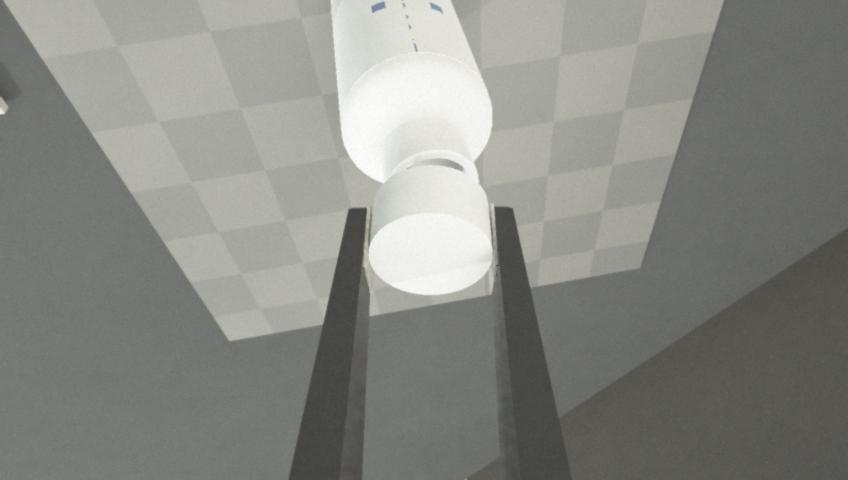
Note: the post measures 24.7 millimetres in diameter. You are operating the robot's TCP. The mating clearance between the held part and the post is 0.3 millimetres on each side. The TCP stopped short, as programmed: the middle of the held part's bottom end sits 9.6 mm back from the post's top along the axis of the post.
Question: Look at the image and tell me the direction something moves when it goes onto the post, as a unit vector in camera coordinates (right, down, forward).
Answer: [-0.15, -0.73, 0.67]
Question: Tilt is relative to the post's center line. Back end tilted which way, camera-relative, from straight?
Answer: Toward the camera.
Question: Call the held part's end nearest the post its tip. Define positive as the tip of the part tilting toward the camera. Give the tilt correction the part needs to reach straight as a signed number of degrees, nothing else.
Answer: 2
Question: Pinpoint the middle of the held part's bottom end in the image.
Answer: (430, 208)
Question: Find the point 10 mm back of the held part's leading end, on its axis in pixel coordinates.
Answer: (430, 238)
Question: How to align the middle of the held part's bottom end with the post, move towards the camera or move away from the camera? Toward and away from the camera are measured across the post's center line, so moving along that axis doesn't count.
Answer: Away
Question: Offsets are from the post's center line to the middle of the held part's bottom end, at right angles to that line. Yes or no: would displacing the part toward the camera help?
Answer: No
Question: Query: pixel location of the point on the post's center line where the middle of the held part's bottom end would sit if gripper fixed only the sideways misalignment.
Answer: (438, 214)
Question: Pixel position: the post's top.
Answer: (432, 188)
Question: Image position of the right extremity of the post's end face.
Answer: (476, 178)
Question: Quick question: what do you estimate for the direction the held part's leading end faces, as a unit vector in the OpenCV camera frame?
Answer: [0.01, -0.74, 0.68]
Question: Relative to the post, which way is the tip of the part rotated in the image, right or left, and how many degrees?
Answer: Right, 9 degrees
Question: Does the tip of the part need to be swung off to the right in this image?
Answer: No.
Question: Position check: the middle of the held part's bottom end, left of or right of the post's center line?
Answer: Left
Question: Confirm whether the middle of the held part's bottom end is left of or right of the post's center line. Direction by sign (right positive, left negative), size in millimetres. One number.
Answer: -2
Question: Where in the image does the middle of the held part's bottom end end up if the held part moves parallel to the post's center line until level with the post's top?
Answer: (425, 182)
